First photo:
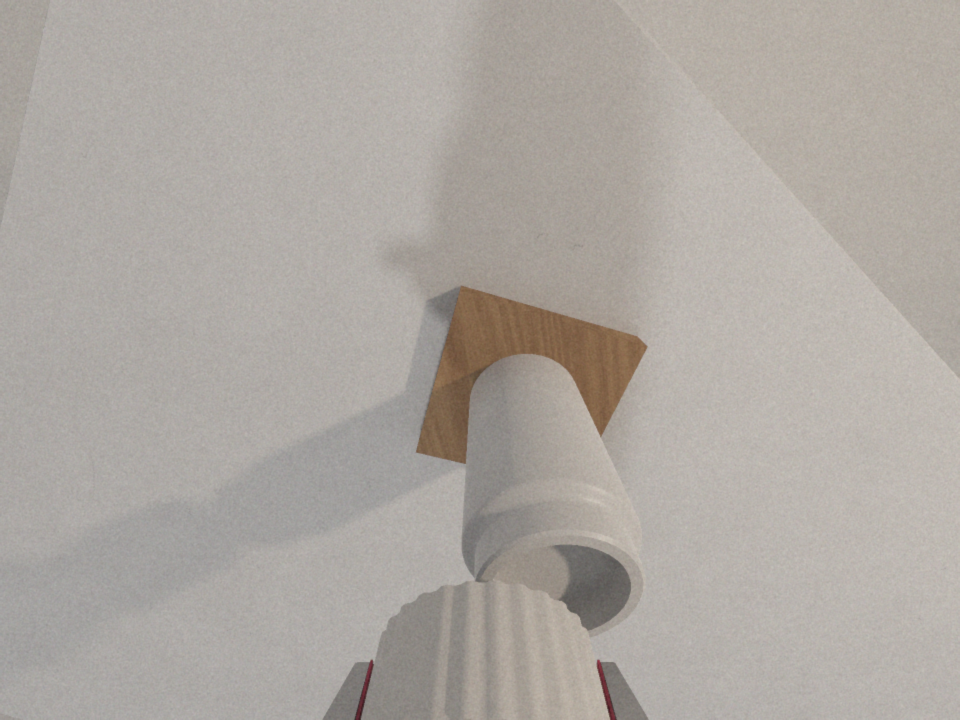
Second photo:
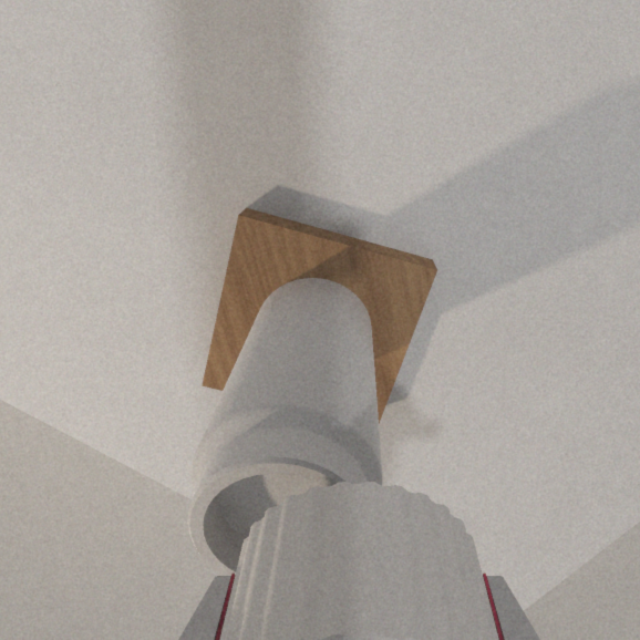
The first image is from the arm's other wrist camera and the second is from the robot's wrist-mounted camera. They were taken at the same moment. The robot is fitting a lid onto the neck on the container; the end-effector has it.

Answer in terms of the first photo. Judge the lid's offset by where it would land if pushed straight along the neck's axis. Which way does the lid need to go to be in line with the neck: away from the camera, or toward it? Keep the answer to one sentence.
It needs to go toward the camera.

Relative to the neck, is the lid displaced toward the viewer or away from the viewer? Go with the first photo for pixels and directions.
Away from the viewer

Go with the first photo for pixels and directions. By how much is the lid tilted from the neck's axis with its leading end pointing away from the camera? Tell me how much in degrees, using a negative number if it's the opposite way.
3

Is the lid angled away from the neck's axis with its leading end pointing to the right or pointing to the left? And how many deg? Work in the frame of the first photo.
0 degrees

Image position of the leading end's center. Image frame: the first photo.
(484, 655)

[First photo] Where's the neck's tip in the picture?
(559, 593)

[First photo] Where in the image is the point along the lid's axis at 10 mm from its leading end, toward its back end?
(485, 703)

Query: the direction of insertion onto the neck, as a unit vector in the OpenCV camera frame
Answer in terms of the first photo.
[0.00, -0.41, 0.91]

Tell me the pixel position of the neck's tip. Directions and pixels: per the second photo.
(278, 531)

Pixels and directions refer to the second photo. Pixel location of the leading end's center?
(358, 565)

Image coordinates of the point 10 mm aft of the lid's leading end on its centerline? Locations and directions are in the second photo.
(359, 618)

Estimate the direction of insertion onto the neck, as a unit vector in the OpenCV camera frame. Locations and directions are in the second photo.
[0.00, -0.31, 0.95]

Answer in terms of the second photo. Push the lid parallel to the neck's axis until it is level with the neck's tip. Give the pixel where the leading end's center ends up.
(358, 515)

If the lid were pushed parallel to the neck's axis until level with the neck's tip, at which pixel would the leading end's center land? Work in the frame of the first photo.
(484, 606)
